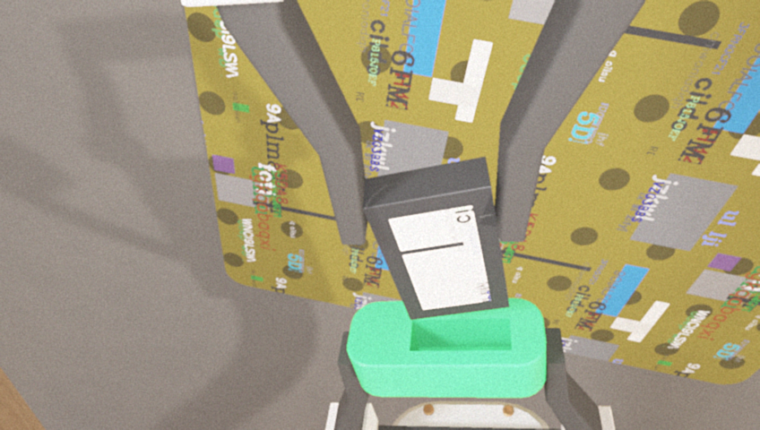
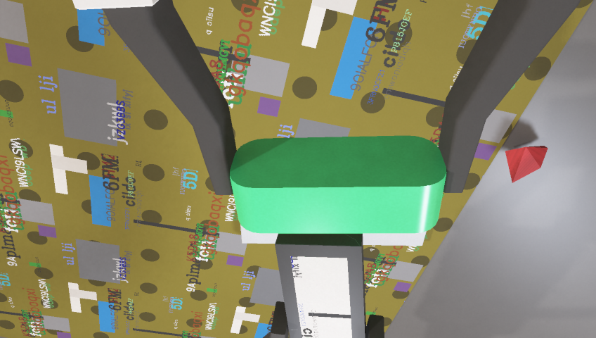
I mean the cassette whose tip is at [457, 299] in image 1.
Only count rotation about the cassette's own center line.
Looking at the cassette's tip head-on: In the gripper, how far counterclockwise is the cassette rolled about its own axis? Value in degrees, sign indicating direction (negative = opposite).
-2.6
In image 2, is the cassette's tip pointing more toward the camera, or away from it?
Toward
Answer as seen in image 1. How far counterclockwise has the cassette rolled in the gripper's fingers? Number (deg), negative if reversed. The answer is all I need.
+2.6
